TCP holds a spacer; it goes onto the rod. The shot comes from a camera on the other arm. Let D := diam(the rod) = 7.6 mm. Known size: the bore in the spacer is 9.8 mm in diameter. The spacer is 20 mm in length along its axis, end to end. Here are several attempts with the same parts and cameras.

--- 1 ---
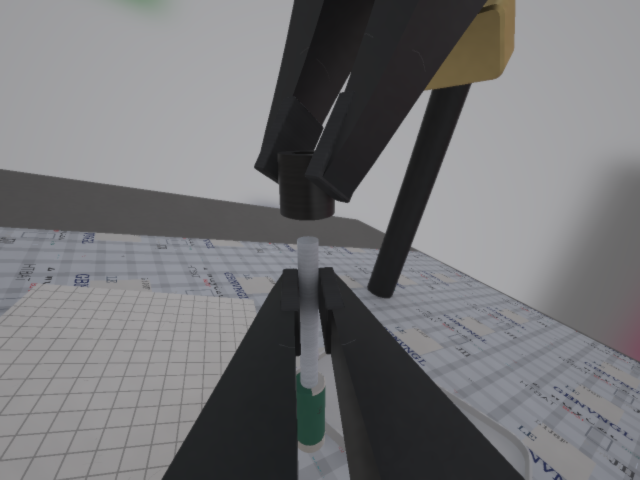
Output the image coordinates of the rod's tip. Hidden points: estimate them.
(307, 240)
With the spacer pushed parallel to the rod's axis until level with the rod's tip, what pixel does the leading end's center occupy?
(307, 240)

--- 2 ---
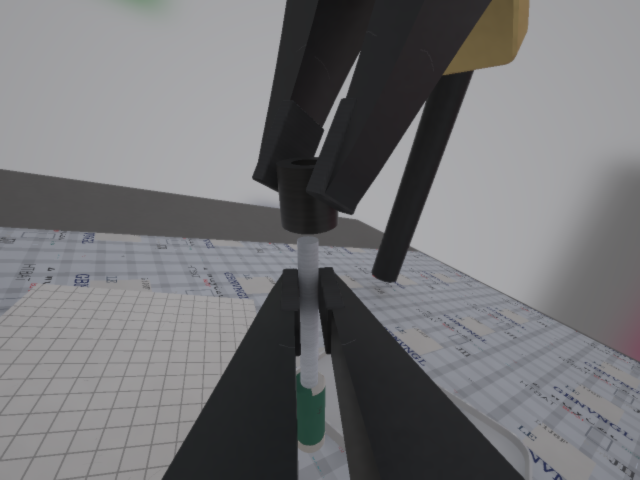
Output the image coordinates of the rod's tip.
(307, 240)
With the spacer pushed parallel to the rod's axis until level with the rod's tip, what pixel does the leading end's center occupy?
(310, 245)

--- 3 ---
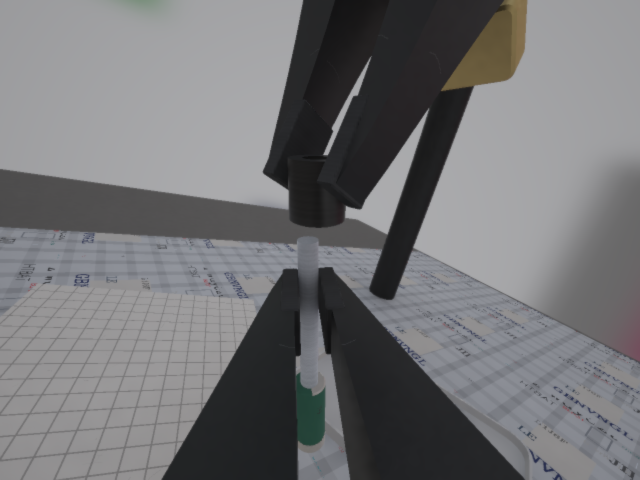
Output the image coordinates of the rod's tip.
(307, 240)
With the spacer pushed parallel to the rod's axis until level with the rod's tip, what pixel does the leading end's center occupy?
(317, 243)

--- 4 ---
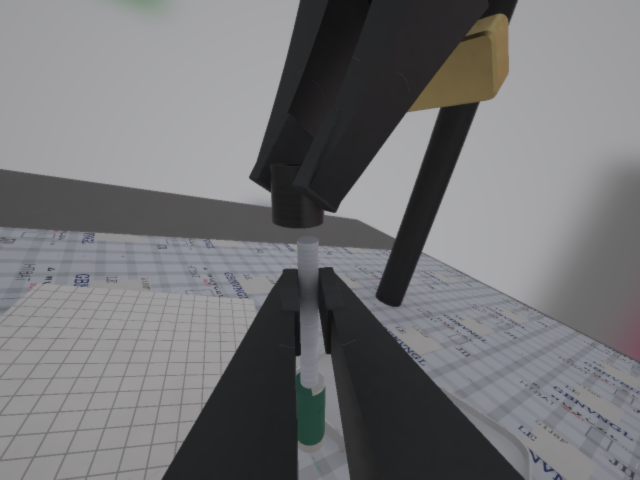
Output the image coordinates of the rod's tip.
(307, 240)
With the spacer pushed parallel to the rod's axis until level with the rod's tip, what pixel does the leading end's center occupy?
(298, 236)

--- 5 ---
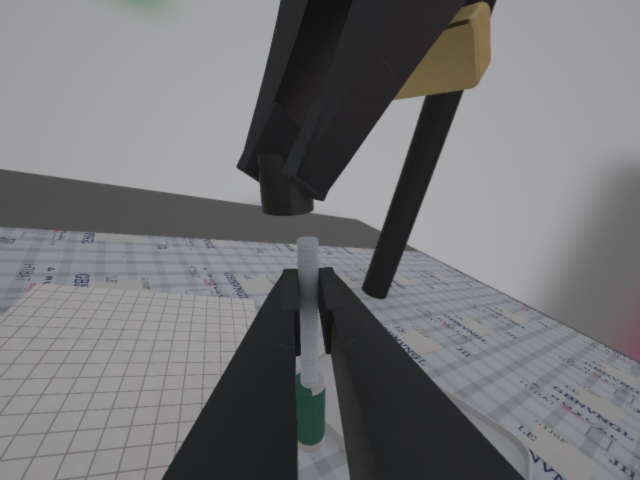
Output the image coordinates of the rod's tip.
(307, 240)
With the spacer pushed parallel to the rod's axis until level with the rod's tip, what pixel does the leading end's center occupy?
(289, 234)

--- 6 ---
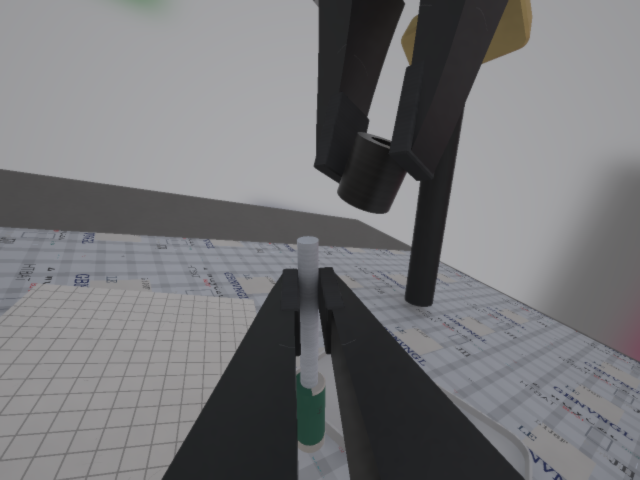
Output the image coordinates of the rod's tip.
(307, 240)
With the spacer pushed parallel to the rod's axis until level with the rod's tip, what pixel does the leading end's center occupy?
(360, 240)

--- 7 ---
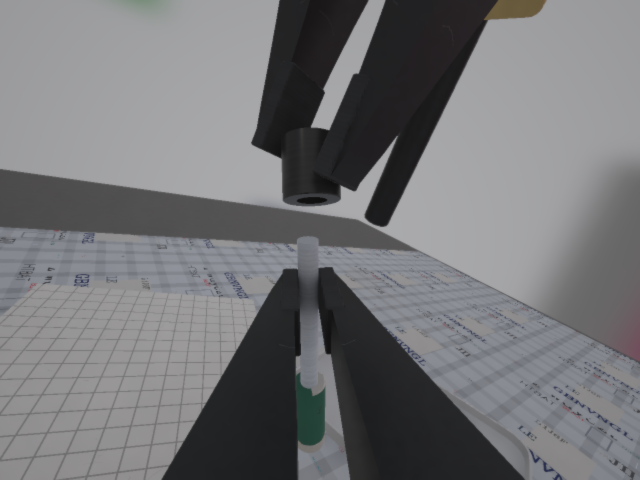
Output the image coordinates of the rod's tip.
(307, 240)
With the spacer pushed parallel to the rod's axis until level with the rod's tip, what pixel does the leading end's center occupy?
(312, 245)

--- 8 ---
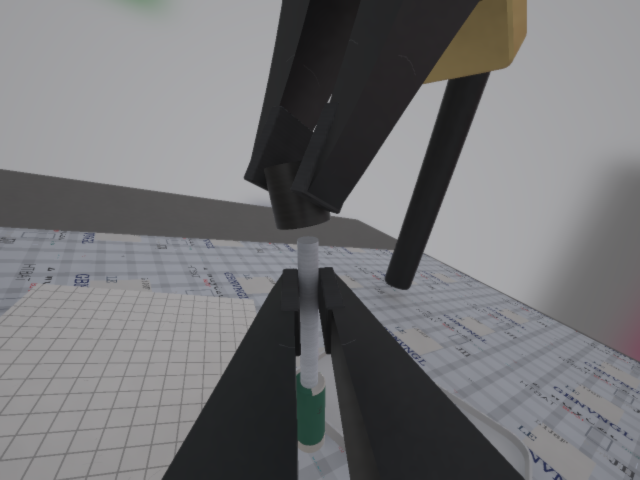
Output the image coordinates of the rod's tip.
(307, 240)
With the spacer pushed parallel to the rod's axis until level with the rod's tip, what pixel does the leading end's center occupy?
(304, 243)
